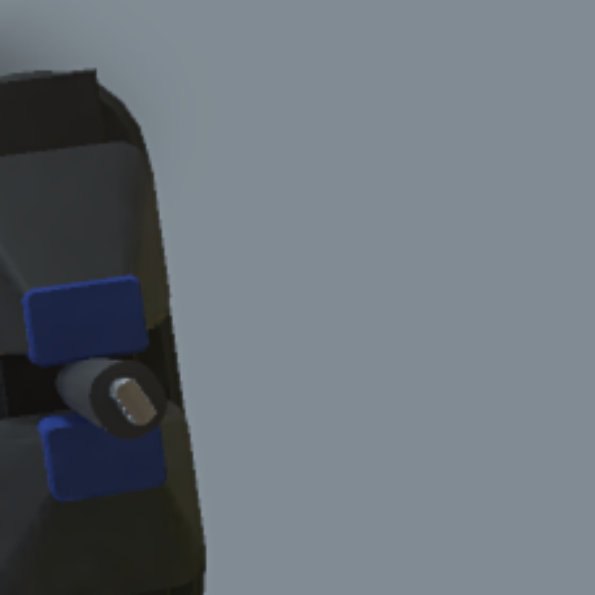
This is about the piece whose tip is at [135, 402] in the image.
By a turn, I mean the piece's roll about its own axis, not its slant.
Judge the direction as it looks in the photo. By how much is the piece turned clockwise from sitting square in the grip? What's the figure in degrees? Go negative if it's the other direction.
-26.0
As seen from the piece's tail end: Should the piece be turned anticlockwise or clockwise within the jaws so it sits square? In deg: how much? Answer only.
Anticlockwise, 26.0°
